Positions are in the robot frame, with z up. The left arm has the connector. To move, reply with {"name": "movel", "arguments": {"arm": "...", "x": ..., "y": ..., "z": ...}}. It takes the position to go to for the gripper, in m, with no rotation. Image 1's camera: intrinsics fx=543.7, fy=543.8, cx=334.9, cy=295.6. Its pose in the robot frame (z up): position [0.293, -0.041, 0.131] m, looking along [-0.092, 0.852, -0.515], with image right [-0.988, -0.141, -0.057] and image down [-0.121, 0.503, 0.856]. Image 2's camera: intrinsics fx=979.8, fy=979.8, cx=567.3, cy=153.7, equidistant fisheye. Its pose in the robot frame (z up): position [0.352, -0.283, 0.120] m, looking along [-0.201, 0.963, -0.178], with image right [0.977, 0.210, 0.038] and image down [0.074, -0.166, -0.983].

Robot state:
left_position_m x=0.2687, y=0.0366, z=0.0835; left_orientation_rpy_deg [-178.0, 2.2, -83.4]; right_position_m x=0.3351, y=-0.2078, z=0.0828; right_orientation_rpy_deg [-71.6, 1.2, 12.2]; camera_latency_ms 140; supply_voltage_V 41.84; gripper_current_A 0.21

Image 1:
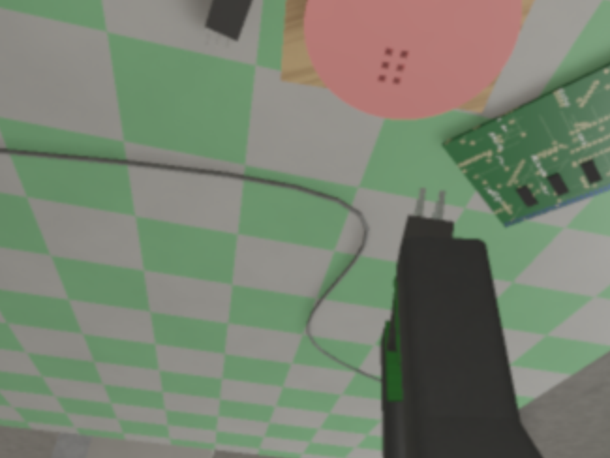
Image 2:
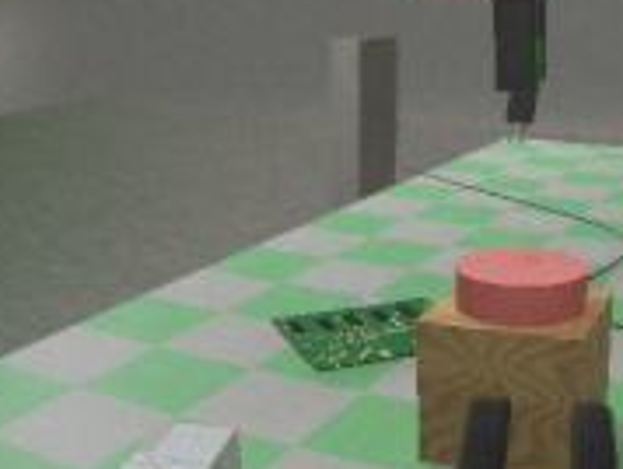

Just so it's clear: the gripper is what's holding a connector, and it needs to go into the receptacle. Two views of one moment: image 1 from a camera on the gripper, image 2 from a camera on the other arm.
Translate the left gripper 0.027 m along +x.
{"name": "movel", "arguments": {"arm": "left", "x": 0.2957, "y": 0.0366, "z": 0.0835}}
